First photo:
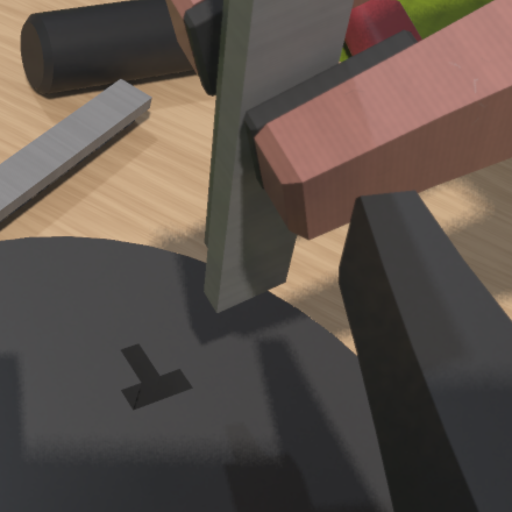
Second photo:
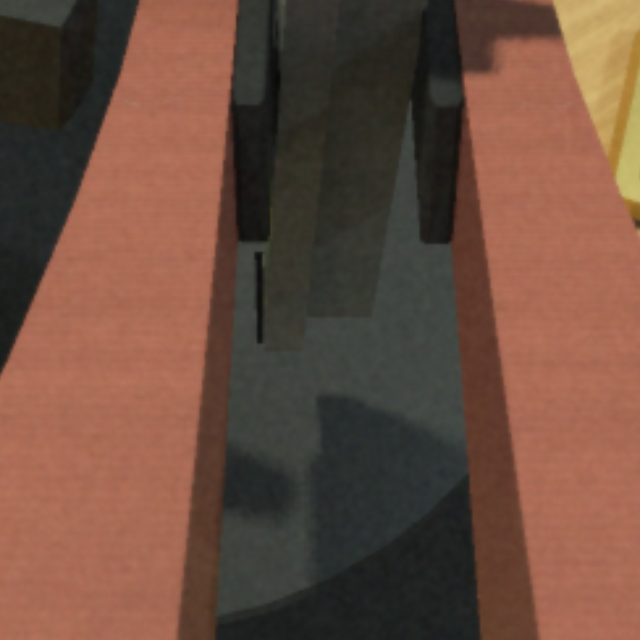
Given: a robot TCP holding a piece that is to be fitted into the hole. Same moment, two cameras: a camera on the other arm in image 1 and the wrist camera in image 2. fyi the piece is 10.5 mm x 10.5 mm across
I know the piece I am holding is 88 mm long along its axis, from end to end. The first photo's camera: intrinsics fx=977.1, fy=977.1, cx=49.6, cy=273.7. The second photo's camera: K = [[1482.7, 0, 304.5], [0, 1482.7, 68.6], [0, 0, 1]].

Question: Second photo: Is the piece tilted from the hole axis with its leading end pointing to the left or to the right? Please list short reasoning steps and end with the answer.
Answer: Leading end at [316, 305]
30 mm back along its center line: [337, 125]
If it were straight, that would be at [384, 217]
The difference has a component of 42.5 px to the left
At about 12.13 px/mm, that's 42.5 / 12.13 = 3.5 mm
Its top leans asin(3.5 / 30) = 7° that way, so its leading end points to the right
=> right

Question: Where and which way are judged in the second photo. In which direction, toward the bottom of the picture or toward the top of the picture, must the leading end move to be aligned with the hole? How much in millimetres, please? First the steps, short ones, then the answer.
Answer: Leading end at [316, 305], hole at [302, 297]
Gap along the axis ≈ 25.0 mm
Pushed straight in, it lands at [277, 357]
Its miss has a component of 60.7 px toward the bottom of the picture
Scale that way ≈ 8.65 px/mm
Offset = 60.7 / 8.65 = 7.0 mm
=> up, 7.0 mm

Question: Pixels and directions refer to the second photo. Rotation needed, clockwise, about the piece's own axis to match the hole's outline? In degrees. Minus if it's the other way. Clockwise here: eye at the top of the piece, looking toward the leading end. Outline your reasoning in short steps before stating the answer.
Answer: Across its leading end, its midline runs from [268, 305] to [364, 305]
Matched to the hole, that would run from [268, 307] to [364, 303]
So it's rolled about 2° clockwise
=> -2

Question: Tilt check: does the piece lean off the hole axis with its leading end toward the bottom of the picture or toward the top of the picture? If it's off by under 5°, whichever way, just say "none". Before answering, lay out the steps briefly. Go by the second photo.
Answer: Leading end at [316, 305]
30 mm back along its center line: [337, 125]
If it were straight, that would be at [384, 217]
The difference has a component of 93.8 px toward the top of the picture
At about 11.75 px/mm, that's 93.8 / 11.75 = 8.0 mm
Its top leans asin(8.0 / 30) = 15° that way, so its leading end points toward the bottom of the picture
=> down
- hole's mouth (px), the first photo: [146, 372]
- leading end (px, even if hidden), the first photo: [232, 269]
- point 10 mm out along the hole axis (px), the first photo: [158, 333]
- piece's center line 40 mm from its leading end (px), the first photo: [257, 80]
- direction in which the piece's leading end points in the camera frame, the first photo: [0.10, 0.48, 0.87]
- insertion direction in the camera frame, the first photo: [-0.10, 0.66, 0.75]
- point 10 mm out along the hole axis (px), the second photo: [318, 275]
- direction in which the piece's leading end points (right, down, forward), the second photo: [-0.05, 0.62, 0.79]
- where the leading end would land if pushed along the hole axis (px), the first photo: [193, 374]

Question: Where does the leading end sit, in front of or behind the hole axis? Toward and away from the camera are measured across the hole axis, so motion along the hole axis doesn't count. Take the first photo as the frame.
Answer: behind

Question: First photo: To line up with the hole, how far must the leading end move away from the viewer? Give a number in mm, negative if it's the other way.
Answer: -2.7
